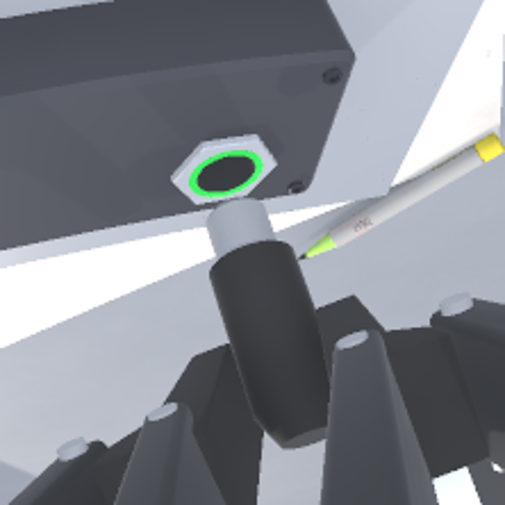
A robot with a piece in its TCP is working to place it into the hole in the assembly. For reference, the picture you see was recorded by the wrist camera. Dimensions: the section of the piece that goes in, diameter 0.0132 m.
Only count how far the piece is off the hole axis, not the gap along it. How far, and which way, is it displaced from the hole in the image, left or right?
1.1 mm left
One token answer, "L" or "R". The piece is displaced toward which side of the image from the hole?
L
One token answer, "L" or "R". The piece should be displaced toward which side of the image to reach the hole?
R
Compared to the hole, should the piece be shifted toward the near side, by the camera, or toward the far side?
Toward the far side, 2.1 mm.
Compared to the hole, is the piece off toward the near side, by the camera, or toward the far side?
Toward the near side, 2.1 mm.
